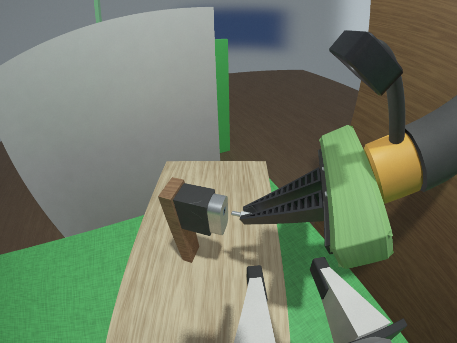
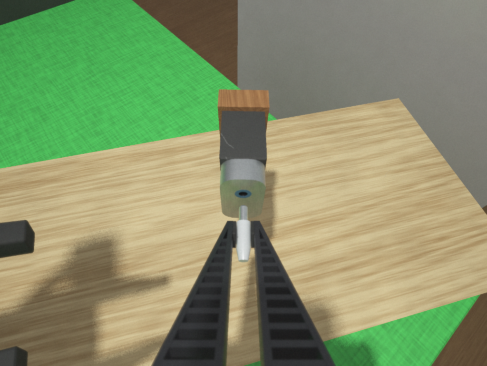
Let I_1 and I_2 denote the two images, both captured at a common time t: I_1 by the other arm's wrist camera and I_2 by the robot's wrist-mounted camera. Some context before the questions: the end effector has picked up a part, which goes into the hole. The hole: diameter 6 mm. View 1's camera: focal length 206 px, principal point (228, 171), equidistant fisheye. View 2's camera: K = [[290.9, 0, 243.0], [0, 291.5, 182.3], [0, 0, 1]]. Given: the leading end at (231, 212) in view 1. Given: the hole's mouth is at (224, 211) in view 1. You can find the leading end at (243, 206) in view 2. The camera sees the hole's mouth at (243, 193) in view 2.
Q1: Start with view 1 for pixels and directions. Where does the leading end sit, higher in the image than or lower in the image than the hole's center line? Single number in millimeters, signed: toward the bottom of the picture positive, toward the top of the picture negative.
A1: 0
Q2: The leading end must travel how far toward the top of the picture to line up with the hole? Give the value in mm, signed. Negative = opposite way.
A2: 0
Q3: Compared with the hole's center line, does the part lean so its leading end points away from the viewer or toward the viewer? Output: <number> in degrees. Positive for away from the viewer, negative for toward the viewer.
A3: 0
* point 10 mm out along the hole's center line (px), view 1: (232, 212)
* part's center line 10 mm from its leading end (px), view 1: (240, 214)
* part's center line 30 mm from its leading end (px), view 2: (243, 253)
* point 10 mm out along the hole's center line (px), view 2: (243, 207)
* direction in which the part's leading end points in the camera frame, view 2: [0.00, -0.85, 0.52]
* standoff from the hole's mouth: 9 mm
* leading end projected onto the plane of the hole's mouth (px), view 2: (243, 194)
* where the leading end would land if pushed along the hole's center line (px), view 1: (224, 211)
